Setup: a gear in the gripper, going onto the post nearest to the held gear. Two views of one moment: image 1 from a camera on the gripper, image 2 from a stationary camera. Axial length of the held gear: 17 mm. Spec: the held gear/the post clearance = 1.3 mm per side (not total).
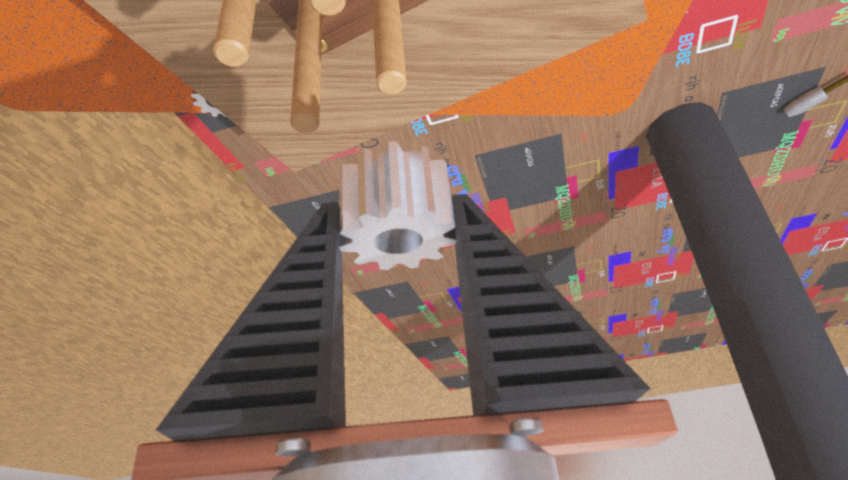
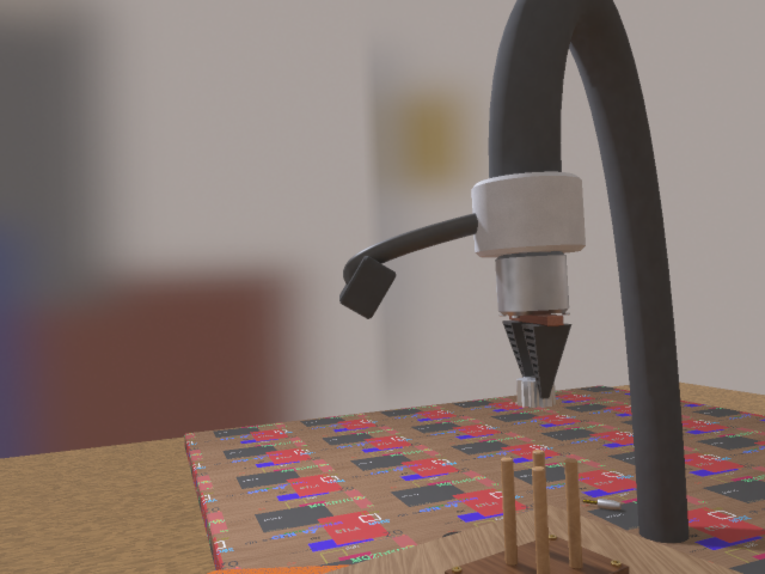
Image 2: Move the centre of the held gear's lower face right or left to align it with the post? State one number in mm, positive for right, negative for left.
0.0
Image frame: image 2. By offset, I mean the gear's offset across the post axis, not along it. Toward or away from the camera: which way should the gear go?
Away from the camera
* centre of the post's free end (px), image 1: (391, 84)
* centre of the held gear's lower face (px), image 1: (394, 178)
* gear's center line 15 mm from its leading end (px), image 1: (397, 233)
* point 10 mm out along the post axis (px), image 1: (393, 112)
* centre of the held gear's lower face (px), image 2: (536, 404)
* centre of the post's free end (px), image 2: (538, 451)
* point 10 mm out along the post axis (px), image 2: (537, 436)
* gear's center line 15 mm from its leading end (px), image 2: (535, 382)
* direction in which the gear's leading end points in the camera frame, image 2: [0.04, 1.00, -0.02]
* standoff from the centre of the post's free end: 31.3 mm
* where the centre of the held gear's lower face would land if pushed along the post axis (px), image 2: (538, 451)
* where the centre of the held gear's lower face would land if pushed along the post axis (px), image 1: (387, 84)
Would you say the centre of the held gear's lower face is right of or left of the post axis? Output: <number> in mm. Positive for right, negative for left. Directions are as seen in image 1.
-0.9
